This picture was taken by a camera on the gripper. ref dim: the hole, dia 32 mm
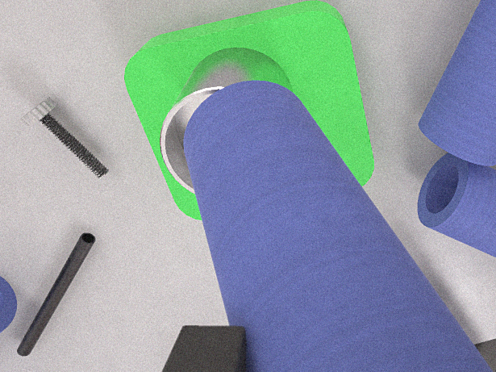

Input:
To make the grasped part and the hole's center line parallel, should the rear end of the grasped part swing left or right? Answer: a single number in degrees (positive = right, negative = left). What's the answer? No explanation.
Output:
-20
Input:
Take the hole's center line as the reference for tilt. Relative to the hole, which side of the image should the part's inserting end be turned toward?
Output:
Right
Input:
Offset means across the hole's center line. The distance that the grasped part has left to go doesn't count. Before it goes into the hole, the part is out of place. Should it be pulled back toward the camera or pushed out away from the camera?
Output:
Pushed out
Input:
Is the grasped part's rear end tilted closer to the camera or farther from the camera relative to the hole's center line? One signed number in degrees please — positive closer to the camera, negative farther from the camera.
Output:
-1
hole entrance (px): [226, 148]
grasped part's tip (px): [249, 138]
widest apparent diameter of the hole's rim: 122 px
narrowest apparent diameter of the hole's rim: 105 px
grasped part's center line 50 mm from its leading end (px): [326, 303]
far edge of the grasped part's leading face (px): [235, 189]
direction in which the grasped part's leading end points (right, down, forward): [-0.36, -0.51, 0.78]
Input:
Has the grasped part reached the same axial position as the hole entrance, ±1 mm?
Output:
no
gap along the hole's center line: 11.0 mm
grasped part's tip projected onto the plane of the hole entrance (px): [253, 118]
